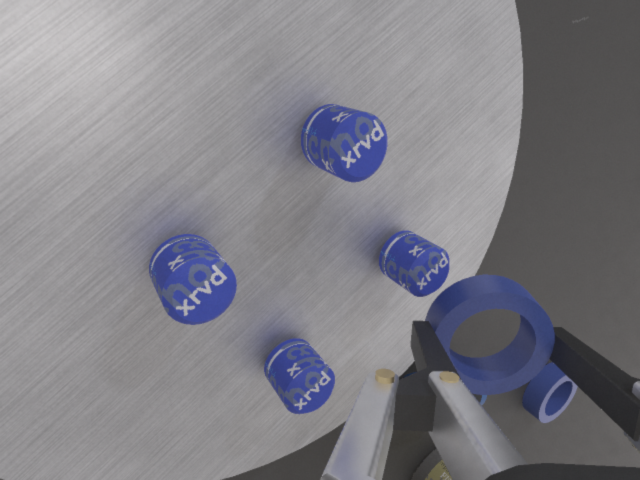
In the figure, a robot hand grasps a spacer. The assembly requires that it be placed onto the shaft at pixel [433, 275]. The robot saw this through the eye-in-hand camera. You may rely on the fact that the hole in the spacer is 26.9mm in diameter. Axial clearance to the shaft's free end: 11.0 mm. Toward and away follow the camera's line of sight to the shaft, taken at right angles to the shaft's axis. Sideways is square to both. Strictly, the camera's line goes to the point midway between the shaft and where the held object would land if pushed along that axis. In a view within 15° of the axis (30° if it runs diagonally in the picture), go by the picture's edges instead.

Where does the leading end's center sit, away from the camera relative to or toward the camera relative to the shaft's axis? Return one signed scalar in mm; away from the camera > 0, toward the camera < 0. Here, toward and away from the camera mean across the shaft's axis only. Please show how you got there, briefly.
Leading end at [480, 324], shaft at [433, 275]
Gap along the axis ≈ 11.0 mm
Pushed straight on, it lands at [456, 309]
Its miss has a component of 38.4 px away from the camera
Scale that way ≈ 1.75 px/mm
Offset = 38.4 / 1.75 = 21.9 mm
Answer: 21.9
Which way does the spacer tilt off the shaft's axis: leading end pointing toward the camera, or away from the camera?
away
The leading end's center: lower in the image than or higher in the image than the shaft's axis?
lower
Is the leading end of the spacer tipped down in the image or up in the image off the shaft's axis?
up
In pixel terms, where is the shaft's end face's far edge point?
[444, 282]
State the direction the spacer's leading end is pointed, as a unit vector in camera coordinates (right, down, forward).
[0.02, -0.36, 0.93]
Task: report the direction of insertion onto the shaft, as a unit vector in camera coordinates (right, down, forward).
[-0.49, -0.37, 0.79]
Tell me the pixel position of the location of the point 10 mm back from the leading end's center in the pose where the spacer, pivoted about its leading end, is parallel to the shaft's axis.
[504, 340]
